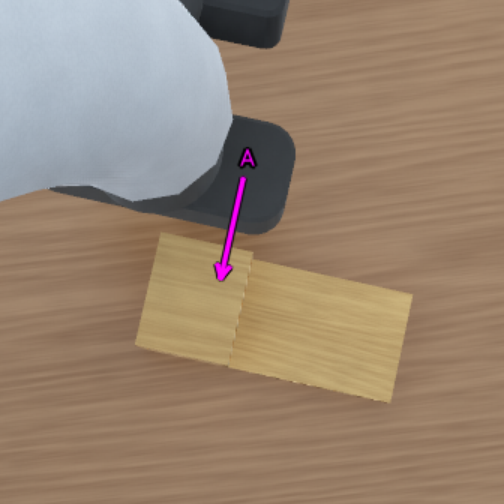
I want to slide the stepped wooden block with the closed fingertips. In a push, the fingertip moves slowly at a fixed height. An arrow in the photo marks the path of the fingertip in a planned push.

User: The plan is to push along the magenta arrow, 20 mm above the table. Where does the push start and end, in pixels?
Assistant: From [243, 178] to [220, 277]

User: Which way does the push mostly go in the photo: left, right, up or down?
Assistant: down

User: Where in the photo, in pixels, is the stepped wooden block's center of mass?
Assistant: [246, 314]

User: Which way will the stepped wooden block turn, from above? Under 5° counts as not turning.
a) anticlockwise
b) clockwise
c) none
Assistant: a
